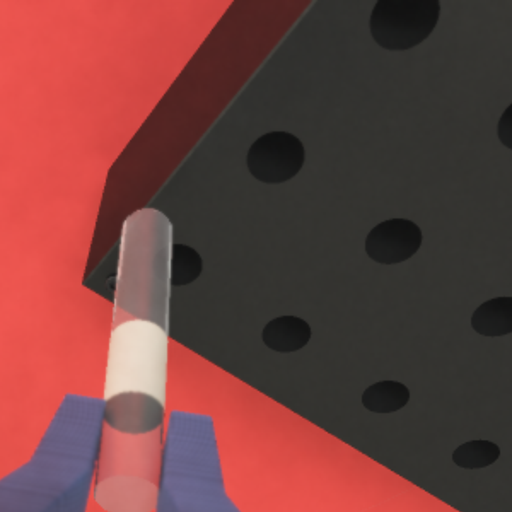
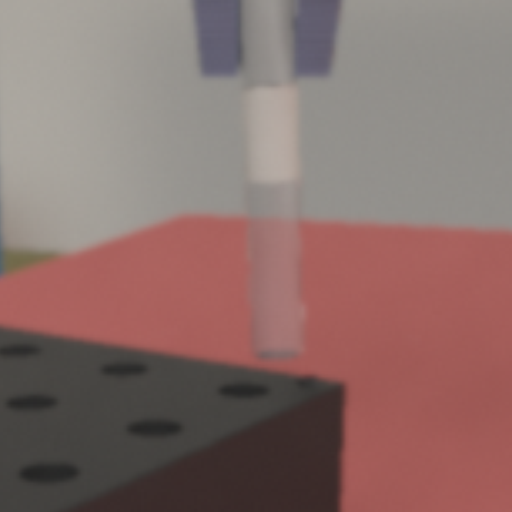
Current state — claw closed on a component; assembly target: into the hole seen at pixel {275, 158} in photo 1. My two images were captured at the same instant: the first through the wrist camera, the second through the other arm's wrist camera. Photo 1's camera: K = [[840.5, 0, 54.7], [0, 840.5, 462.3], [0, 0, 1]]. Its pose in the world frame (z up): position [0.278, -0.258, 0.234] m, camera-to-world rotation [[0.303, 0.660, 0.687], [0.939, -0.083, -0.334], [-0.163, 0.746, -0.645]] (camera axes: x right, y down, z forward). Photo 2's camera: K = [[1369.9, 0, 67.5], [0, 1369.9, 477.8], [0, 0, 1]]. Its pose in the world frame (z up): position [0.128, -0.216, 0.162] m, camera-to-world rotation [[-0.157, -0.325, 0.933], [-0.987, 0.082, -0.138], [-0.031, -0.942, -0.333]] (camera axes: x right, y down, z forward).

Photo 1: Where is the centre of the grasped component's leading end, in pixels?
(147, 228)

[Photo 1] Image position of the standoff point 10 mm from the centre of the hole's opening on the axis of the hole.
(275, 187)

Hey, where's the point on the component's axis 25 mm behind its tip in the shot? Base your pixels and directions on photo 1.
(140, 316)

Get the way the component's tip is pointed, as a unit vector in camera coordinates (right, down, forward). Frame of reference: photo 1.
[0.11, -0.76, 0.64]

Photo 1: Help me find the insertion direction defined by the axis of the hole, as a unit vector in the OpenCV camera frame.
[0.16, -0.75, 0.65]

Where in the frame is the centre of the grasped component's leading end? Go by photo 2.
(277, 354)

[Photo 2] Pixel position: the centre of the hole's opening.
(154, 428)

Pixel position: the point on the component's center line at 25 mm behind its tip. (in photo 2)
(273, 216)

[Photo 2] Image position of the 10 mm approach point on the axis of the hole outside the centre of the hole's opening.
(154, 374)

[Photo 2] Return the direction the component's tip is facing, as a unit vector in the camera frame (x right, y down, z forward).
[0.08, 0.95, 0.31]

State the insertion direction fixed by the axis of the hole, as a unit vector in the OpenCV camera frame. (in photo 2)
[0.03, 0.94, 0.33]

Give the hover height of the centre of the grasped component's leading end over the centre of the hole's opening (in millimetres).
11.3

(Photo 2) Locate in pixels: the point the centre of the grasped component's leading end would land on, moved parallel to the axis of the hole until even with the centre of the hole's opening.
(276, 414)

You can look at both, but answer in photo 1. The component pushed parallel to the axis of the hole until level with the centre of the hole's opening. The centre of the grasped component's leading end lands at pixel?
(152, 195)

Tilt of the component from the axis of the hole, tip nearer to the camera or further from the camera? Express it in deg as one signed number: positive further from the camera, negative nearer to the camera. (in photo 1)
-1

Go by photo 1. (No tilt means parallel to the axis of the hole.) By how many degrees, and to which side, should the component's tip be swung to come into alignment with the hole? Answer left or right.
3 degrees, right

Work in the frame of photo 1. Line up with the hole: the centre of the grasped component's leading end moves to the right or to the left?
Right

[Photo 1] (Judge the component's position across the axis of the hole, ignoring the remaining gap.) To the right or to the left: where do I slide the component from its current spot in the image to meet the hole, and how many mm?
To the right, 22.2 mm

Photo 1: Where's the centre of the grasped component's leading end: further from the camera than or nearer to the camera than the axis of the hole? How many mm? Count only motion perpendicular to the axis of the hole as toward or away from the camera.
8.3 mm further

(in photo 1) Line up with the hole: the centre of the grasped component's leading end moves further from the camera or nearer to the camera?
Nearer

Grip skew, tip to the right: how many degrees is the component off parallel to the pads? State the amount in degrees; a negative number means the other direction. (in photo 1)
-4
